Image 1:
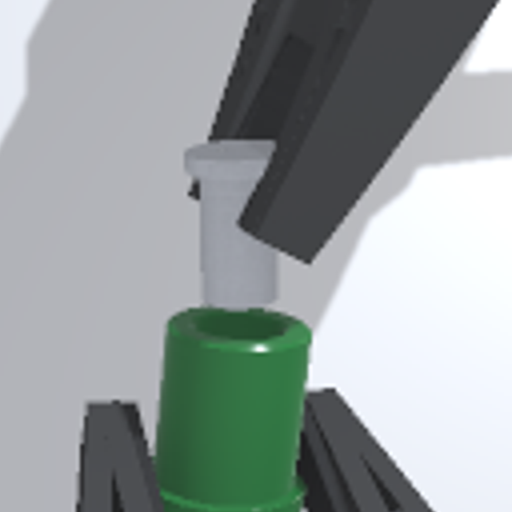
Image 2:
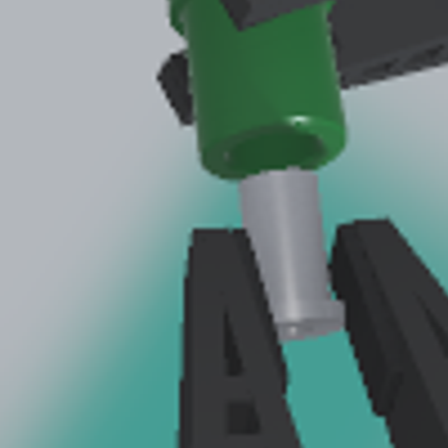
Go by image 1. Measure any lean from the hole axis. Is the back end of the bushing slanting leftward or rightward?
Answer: It slants leftward.
